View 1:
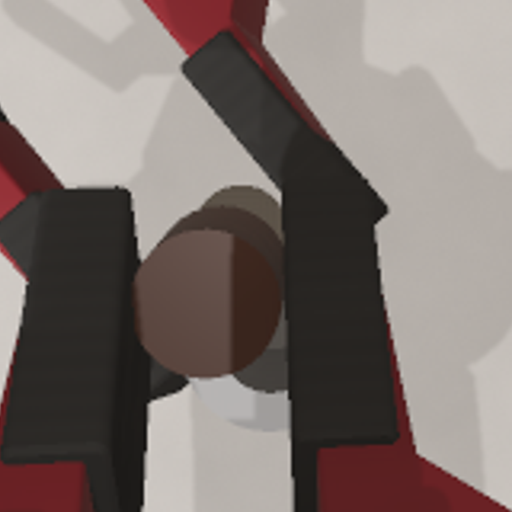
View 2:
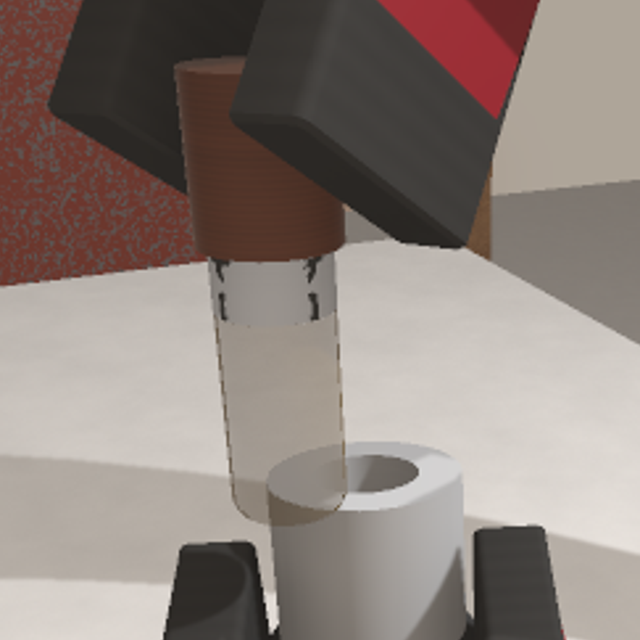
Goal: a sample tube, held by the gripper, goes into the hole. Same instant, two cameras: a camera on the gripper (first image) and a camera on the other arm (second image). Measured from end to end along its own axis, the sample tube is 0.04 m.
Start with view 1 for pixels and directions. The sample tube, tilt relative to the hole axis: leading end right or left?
right
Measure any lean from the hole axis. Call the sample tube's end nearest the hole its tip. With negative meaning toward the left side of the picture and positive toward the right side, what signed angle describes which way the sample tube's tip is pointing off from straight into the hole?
+4°
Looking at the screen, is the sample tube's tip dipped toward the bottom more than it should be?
Yes
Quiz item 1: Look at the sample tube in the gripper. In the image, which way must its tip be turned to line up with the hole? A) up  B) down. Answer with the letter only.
A
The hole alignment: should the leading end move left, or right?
right
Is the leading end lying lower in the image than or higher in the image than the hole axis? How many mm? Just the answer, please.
higher, 14 mm
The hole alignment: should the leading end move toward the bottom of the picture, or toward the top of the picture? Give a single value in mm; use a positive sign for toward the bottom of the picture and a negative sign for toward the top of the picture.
14
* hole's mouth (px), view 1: (271, 345)
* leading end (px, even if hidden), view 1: (242, 230)
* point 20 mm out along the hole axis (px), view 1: (271, 400)
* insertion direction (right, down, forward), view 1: [-0.07, -0.11, 0.99]
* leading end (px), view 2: (290, 502)
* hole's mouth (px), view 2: (365, 473)
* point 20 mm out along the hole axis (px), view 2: (354, 290)
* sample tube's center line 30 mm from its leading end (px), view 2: (266, 189)
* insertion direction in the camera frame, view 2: [0.00, 0.93, 0.36]
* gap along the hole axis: 2 mm
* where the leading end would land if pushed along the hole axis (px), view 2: (292, 523)
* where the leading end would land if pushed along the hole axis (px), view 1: (242, 226)
